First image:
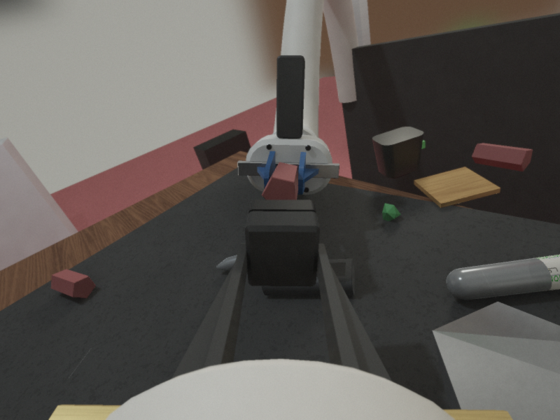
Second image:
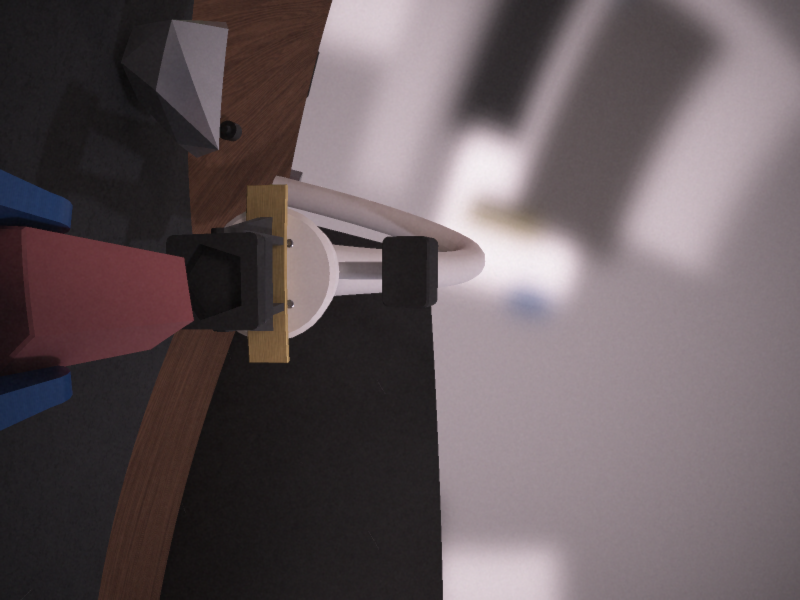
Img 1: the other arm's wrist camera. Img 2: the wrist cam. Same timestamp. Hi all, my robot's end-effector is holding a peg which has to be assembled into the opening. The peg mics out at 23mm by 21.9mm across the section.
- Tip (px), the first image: [279, 193]
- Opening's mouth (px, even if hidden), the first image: [282, 228]
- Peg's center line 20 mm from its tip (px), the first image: [282, 185]
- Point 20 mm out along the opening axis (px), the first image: [282, 210]
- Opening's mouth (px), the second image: [210, 281]
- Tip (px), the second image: [155, 297]
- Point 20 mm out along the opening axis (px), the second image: [186, 285]
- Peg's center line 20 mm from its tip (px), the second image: [100, 297]
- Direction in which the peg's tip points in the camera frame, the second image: [0.00, 0.00, 1.00]
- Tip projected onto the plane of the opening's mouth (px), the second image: [212, 287]
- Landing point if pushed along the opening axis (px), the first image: [279, 226]

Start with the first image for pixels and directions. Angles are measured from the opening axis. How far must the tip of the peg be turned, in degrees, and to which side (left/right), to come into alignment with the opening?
5.1 degrees, right

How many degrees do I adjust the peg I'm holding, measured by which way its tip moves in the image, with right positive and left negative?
5.1°

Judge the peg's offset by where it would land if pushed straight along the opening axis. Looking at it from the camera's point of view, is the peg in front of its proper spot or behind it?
front

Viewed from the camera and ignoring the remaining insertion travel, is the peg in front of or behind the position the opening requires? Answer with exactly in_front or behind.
in_front

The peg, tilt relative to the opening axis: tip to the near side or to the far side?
Near side

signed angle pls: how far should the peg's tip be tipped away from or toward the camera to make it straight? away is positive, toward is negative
+6.3°

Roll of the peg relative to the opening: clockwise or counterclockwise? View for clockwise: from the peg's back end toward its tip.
Counterclockwise

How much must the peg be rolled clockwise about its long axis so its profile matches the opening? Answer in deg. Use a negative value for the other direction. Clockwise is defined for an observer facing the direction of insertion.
+11.2

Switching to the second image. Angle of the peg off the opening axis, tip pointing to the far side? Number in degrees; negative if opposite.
-5.7

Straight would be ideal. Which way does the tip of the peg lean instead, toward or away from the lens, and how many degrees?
Toward the lens, 5.7°
